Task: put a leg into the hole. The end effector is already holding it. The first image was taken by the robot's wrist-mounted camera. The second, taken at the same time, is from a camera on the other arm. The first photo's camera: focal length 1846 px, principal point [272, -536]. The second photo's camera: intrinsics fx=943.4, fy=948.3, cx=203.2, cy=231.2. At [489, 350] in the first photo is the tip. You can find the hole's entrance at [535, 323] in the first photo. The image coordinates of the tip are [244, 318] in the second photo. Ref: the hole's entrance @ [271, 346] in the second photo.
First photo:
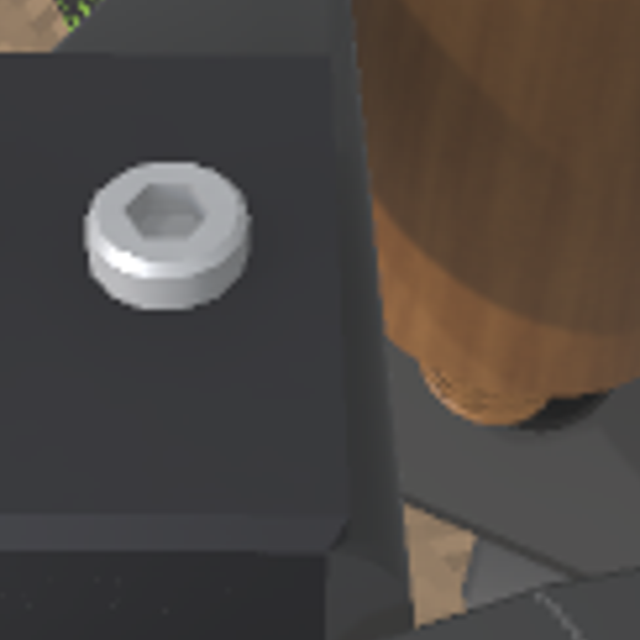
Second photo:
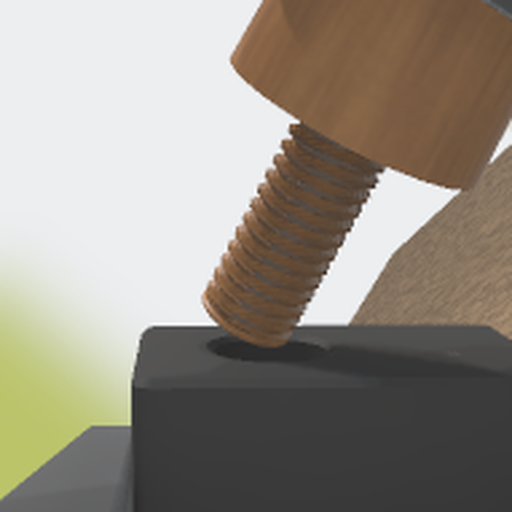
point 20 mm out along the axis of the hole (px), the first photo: [429, 276]
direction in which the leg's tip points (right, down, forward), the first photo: [-0.01, 0.76, 0.65]
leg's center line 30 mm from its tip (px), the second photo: [393, 44]
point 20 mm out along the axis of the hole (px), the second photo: [272, 140]
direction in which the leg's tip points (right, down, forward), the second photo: [-0.42, 0.83, 0.35]
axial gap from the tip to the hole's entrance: 0.002 m
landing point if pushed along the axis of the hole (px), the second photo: [244, 342]
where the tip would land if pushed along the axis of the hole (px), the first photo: [501, 354]
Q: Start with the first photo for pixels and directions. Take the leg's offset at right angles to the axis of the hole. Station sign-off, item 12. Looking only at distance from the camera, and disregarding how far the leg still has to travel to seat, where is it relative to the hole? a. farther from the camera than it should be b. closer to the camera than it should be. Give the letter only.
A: a
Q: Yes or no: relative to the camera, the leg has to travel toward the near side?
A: Yes
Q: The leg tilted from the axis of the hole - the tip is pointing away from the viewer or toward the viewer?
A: away
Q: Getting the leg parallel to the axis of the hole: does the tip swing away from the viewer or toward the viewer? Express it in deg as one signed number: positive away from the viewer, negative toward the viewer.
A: -17
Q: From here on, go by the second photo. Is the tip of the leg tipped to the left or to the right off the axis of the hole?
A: left
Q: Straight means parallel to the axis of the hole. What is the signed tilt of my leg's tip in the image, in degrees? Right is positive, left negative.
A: -26°
